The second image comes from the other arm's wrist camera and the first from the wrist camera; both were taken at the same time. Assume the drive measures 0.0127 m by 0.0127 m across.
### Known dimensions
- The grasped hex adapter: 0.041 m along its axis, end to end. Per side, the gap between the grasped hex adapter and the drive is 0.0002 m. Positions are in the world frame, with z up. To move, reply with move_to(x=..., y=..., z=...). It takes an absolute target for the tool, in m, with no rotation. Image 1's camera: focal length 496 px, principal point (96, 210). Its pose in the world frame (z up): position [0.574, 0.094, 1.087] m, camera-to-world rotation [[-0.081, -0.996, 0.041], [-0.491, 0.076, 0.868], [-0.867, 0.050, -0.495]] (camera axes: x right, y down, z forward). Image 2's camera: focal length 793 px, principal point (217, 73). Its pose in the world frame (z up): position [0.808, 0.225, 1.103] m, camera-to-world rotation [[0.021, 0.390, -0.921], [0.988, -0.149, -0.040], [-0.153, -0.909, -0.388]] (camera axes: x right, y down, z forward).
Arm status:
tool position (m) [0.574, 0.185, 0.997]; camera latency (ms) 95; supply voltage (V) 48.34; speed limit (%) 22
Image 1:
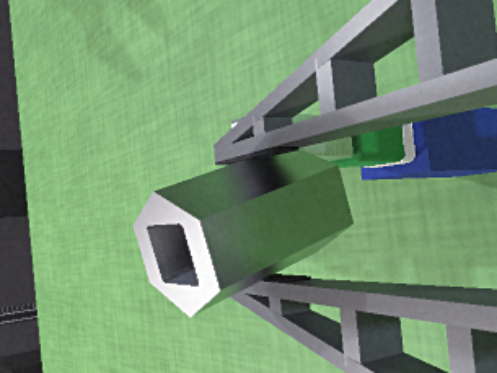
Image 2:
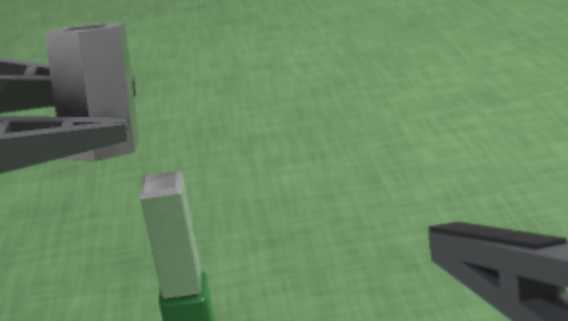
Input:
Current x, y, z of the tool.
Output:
[0.574, 0.185, 0.997]

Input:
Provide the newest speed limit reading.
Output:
22%
